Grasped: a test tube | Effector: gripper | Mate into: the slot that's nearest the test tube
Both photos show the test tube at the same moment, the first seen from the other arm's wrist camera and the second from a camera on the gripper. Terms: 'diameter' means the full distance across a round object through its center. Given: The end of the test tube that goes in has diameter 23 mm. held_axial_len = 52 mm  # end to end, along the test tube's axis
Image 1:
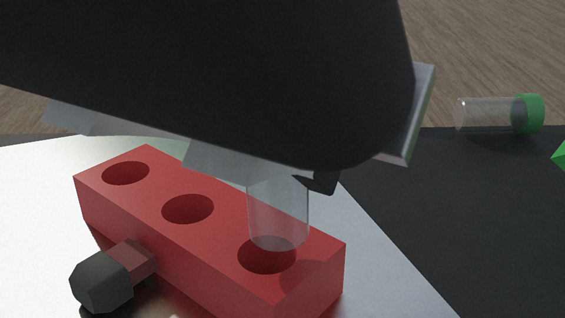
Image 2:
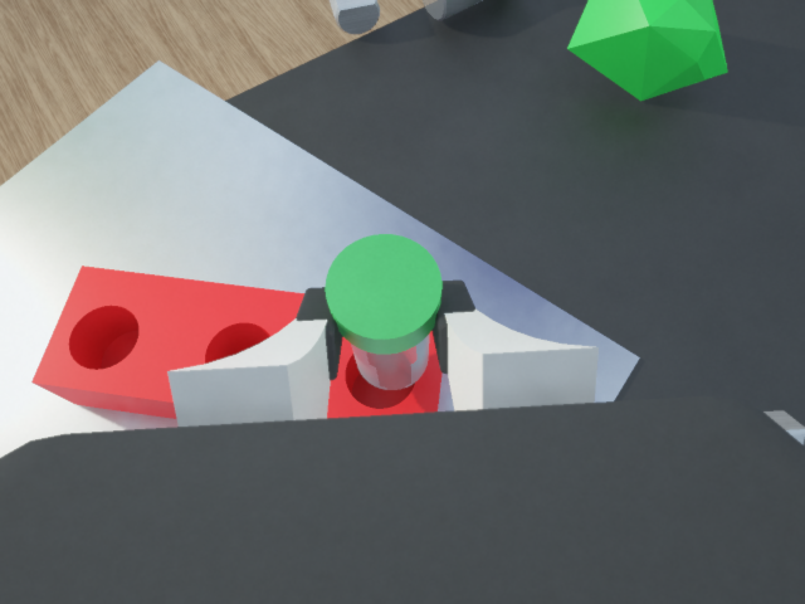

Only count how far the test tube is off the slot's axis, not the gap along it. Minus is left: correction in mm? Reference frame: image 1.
-5 mm

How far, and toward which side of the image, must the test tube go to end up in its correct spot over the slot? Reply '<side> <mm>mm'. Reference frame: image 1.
left 5mm
